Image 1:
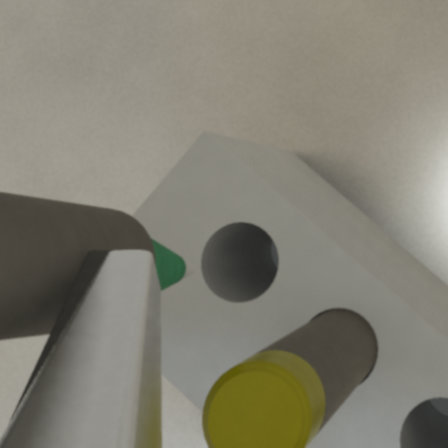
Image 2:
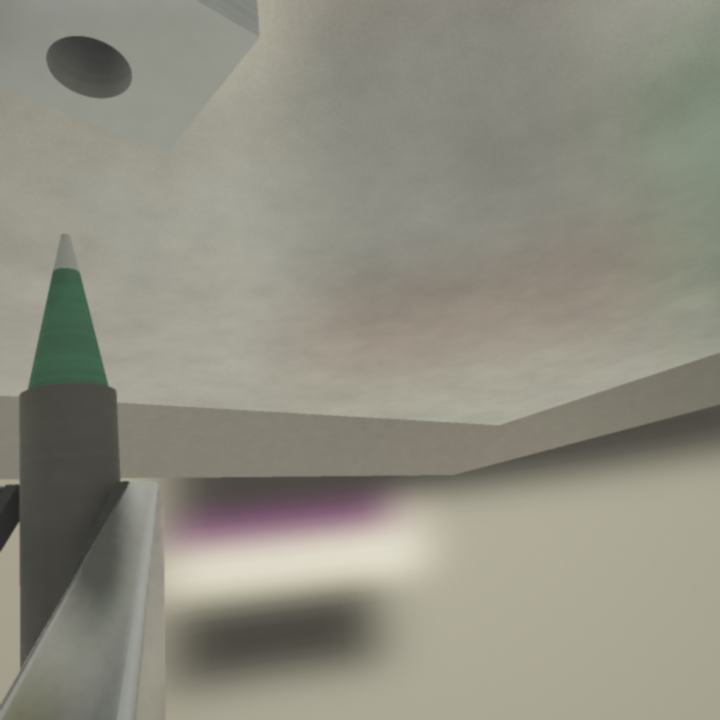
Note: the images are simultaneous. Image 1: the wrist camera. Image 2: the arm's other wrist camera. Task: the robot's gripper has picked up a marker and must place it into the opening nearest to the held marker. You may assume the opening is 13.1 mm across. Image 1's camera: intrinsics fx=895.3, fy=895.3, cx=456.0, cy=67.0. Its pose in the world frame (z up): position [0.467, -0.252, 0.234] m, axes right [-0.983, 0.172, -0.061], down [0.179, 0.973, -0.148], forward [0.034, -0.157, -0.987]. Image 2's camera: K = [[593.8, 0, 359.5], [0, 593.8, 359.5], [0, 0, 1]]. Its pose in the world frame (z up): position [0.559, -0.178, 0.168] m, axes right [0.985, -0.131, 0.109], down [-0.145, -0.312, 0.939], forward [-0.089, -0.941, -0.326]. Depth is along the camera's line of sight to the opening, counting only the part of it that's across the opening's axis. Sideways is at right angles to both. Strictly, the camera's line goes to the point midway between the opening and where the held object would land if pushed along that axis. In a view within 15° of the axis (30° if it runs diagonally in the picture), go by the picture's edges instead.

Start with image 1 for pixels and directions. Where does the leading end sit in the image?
(191, 269)
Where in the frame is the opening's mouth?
(239, 262)
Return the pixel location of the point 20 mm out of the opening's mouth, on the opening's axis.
(197, 271)
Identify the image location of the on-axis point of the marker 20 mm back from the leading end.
(119, 268)
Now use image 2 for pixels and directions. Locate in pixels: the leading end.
(65, 235)
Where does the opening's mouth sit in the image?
(90, 69)
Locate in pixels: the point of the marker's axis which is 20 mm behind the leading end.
(68, 362)
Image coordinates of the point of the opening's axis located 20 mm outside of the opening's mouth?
(85, 169)
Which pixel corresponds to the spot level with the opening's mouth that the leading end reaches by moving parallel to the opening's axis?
(75, 75)
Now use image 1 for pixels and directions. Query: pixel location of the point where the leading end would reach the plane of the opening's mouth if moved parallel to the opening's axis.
(257, 255)
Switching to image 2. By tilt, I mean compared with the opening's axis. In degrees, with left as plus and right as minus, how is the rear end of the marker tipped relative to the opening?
-4°
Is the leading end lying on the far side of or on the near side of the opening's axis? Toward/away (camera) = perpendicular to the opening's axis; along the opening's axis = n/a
Far side
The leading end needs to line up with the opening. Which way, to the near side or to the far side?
Near side
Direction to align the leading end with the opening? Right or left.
Right
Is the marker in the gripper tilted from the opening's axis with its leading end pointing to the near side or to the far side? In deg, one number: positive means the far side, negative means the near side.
-3
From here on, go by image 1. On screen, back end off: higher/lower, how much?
Higher, 5°
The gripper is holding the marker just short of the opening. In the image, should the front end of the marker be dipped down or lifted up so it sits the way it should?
up
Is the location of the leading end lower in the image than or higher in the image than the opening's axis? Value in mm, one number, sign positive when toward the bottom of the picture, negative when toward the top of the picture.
-0.5
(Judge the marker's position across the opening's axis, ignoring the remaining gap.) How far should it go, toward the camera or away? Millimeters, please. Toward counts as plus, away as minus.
-3.1 mm
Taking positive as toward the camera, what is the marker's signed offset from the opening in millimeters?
+3.1 mm
